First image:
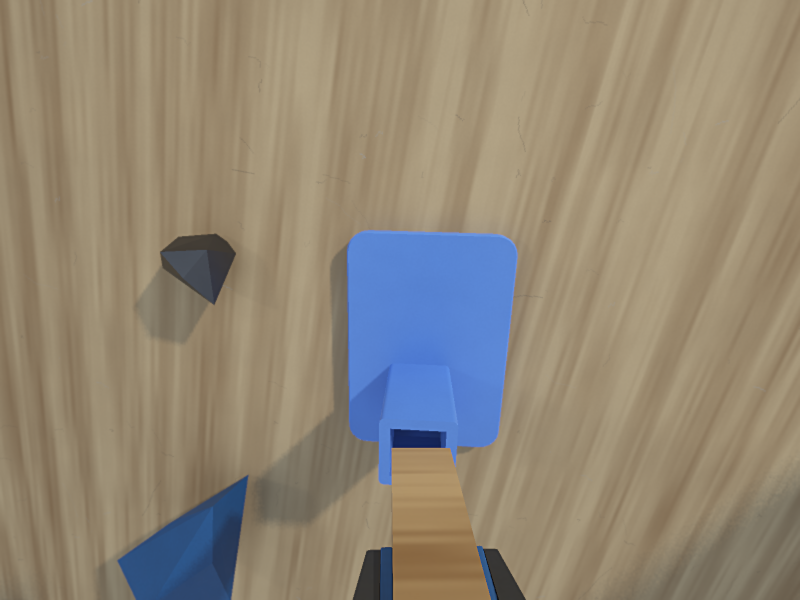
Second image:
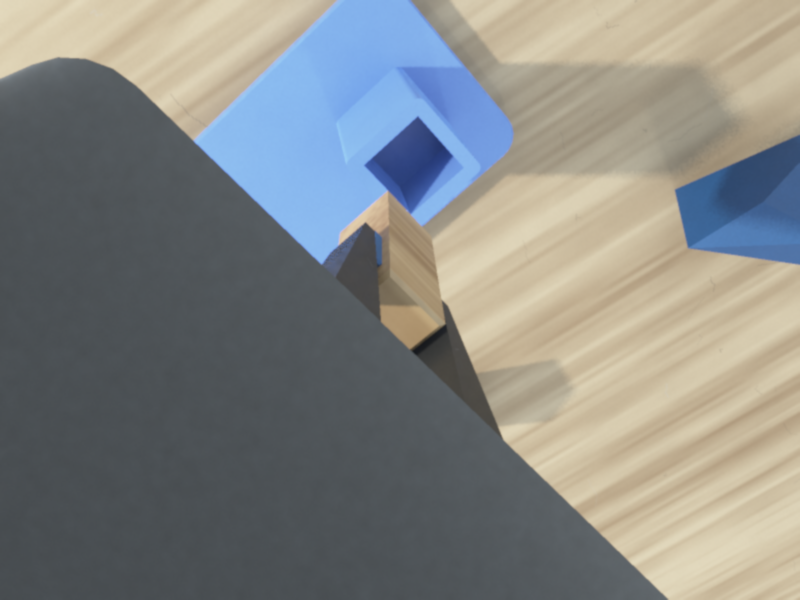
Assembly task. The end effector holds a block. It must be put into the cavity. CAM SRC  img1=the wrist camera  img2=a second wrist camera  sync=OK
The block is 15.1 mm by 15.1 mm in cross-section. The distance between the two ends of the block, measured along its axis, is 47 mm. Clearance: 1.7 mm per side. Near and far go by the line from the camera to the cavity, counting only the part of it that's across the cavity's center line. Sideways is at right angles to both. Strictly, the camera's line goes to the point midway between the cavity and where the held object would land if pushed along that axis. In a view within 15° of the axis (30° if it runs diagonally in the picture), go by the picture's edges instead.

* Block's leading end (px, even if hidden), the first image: (420, 471)
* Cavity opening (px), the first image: (417, 454)
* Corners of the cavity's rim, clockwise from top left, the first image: (390, 428), (446, 431), (443, 479), (389, 475)
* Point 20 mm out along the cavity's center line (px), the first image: (416, 500)
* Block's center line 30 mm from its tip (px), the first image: (432, 575)
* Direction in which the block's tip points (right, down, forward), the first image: [-0.03, -0.20, 0.98]
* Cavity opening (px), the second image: (414, 166)
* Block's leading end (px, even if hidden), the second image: (385, 233)
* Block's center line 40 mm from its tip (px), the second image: (387, 308)
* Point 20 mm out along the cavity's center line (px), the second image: (426, 191)
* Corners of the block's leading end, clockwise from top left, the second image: (345, 231), (387, 194), (426, 234), (384, 270)
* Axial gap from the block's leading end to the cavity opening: 24.1 mm
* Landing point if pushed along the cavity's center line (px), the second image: (375, 199)
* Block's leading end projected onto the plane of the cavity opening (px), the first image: (420, 419)
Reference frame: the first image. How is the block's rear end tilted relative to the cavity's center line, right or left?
Right
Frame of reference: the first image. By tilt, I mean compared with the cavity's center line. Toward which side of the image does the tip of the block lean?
Left
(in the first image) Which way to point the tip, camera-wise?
Toward the camera.
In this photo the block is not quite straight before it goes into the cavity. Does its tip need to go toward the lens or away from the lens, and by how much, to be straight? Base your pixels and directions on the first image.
Toward the lens, 4°
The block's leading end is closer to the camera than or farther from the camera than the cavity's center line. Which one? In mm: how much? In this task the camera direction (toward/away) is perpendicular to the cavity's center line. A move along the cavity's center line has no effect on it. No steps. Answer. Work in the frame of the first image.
Closer, 13.1 mm
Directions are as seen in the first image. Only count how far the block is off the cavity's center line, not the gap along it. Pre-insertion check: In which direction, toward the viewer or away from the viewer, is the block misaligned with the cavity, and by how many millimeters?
Toward the viewer, 13.1 mm
